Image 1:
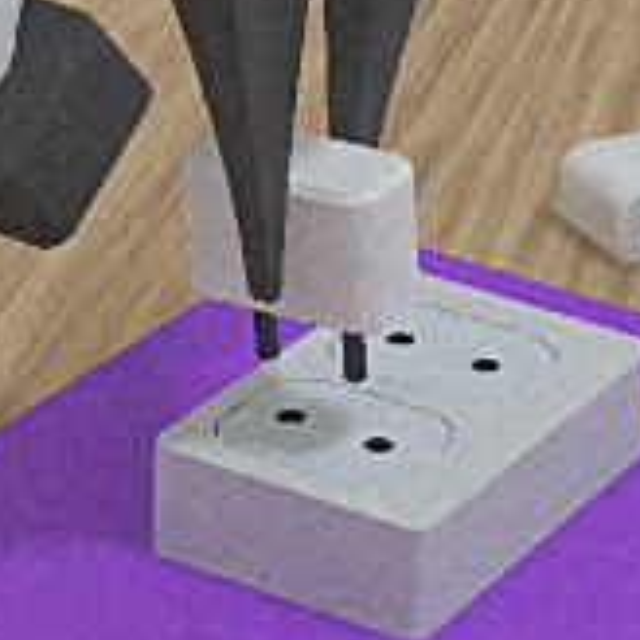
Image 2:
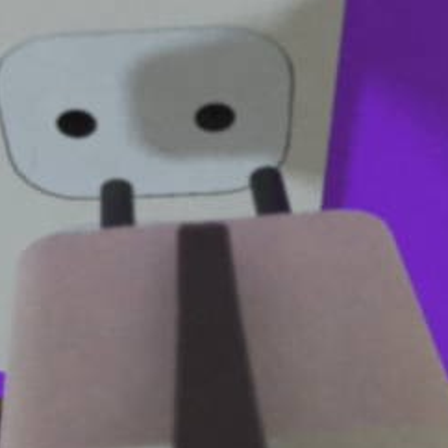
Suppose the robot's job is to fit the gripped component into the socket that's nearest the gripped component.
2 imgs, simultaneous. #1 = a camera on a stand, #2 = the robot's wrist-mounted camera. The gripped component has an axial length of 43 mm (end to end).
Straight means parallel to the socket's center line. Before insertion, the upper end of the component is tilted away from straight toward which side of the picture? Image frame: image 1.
Left

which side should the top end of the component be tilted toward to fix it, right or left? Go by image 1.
right

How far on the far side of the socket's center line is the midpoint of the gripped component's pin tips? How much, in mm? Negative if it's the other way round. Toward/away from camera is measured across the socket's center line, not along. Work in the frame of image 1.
3.5

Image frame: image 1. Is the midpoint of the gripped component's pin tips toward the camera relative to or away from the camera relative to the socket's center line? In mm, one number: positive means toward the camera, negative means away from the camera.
-3.5

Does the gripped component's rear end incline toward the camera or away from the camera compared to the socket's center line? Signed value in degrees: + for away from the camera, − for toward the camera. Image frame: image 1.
-3

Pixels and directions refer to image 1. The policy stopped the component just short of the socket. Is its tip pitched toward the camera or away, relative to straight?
Its tip is pitched away from the camera.
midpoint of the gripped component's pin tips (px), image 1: (312, 367)
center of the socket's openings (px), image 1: (334, 430)
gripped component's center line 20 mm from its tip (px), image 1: (305, 271)
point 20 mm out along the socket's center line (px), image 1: (338, 332)
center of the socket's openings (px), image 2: (145, 121)
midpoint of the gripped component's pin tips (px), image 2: (190, 182)
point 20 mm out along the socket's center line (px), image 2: (145, 237)
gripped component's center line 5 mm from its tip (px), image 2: (194, 209)
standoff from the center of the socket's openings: 10.9 mm
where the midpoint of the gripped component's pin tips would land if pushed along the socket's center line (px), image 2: (187, 122)
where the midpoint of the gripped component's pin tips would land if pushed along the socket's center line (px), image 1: (310, 420)
